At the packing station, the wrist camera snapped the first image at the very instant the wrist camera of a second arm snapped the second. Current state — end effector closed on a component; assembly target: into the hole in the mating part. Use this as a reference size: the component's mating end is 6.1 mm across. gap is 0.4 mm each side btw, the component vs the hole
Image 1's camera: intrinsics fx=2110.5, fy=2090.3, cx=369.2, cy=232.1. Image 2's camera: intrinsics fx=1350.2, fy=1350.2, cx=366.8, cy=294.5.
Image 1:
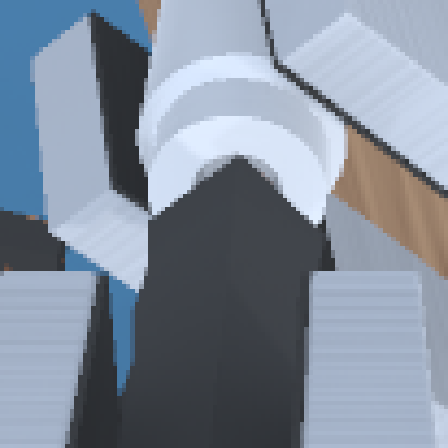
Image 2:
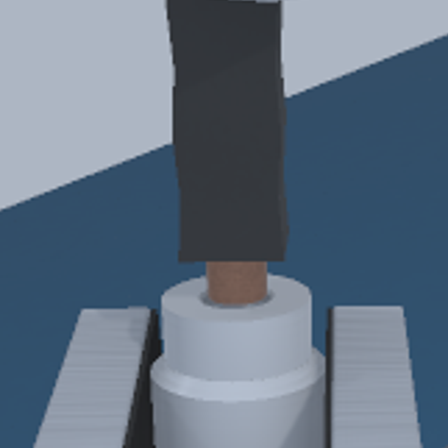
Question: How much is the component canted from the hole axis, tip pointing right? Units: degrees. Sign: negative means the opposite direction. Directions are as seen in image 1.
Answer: 0

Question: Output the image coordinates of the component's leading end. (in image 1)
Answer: (240, 193)

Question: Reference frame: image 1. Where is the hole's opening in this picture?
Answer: (237, 192)

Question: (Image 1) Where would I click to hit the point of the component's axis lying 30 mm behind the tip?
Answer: (217, 419)

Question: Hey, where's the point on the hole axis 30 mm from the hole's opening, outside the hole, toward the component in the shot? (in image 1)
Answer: (214, 418)

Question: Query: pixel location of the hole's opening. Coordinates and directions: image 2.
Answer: (236, 296)

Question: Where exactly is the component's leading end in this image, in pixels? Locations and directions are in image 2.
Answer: (237, 295)

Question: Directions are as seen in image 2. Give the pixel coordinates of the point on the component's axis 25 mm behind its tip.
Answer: (228, 47)

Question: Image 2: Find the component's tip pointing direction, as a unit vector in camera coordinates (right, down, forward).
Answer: [0.00, 0.95, 0.32]

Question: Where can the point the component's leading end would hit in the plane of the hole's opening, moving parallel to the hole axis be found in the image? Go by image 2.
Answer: (237, 297)

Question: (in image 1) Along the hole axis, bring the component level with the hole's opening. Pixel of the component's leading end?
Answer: (240, 192)

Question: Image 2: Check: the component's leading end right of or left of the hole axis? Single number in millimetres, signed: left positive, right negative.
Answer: 0

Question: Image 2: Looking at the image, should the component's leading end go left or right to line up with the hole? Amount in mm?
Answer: 0 mm
